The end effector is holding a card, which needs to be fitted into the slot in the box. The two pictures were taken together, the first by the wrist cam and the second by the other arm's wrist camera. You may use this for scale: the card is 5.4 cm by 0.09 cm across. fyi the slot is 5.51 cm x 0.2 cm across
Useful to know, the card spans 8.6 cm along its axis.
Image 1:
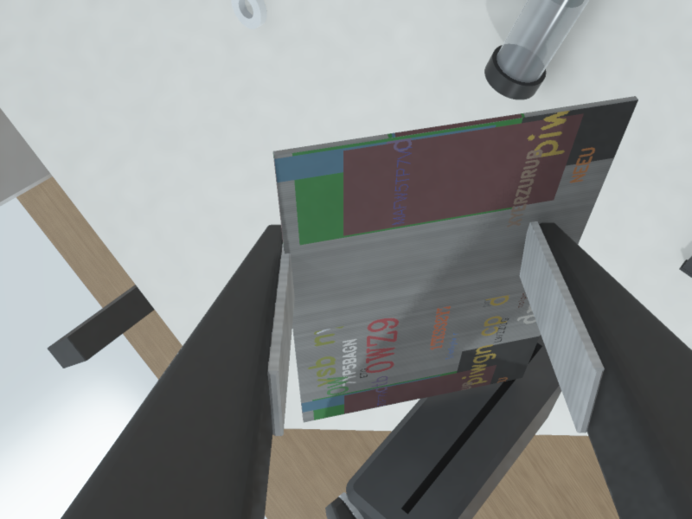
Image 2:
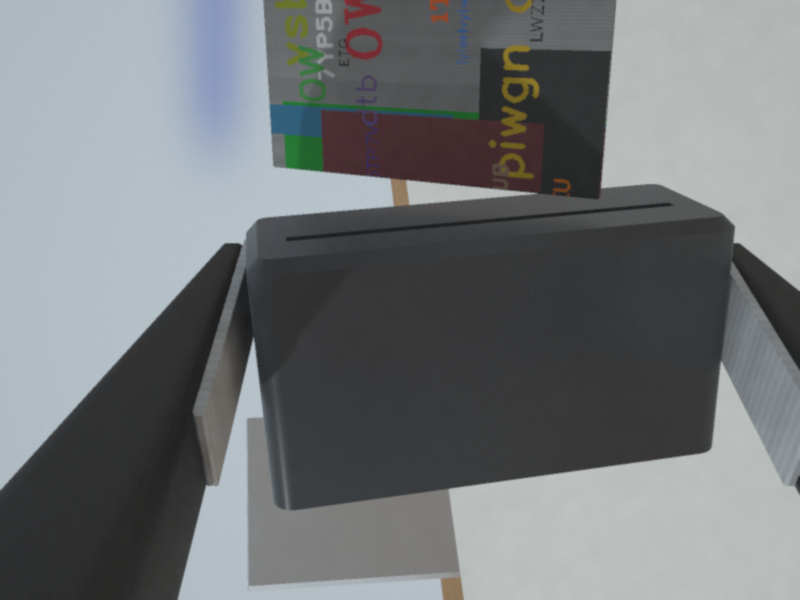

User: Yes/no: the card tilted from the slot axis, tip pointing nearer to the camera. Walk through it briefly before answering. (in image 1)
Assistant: Tip at (414, 398)
50 mm back along its center line: (436, 274)
If it were straight, that would be at (429, 281)
The difference has a component of 8.4 px further from the camera
At about 4.55 px/mm, that's 8.4 / 4.55 = 1.8 mm
Its back end leans asin(1.8 / 50) = 2° that way, so its tip points nearer to the camera
Answer: Yes
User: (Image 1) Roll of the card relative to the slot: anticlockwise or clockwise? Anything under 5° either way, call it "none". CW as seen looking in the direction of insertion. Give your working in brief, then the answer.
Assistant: Across its tip, its midline runs from (308, 420) to (516, 377)
Matched to the slot, that would run from (343, 477) to (476, 329)
So it's rolled about 36° clockwise
Answer: Clockwise
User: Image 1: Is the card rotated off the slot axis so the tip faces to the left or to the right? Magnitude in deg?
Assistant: Left, 1°
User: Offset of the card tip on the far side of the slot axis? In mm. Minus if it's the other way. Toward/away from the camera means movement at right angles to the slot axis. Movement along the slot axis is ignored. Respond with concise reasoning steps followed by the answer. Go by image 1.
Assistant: Image 1: tip at (414, 398), slot at (476, 421)
Image 2: tip at (422, 181), slot at (485, 221)
Let g be the gap along the axis, d the offset away from image 1's camera, and s the offset to the right in image 1
s ≈ -15.3 mm
In image 1 it looks 0.3 mm out along the axis: 0.41 g + 0.91 d + 0.1 s = 0.3
In image 2 it looks 6.2 mm out along the axis: 0.96 g + 0.17 d - 0.2 s = 6.2
Solving: g = 3.2 mm, d = 0.6 mm
Answer: 0.6
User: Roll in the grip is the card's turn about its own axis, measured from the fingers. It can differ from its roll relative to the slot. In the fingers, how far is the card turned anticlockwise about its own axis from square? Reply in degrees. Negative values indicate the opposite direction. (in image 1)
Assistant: 12
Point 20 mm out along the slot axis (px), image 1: (488, 384)
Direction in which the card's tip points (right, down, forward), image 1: [0.00, 0.61, 0.79]
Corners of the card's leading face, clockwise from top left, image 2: (280, 168), (283, 167), (590, 197), (588, 199)
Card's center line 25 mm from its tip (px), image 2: (423, 6)
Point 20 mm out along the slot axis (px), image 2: (484, 71)
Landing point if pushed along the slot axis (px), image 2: (423, 201)
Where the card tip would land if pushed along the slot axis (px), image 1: (413, 403)
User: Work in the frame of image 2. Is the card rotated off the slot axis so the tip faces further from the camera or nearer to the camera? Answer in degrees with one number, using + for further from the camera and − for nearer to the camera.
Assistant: -1
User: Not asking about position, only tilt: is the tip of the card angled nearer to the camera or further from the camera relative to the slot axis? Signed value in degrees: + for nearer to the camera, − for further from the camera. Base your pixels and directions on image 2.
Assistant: 1
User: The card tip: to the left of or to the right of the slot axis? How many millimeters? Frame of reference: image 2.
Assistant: Left, 9.0 mm
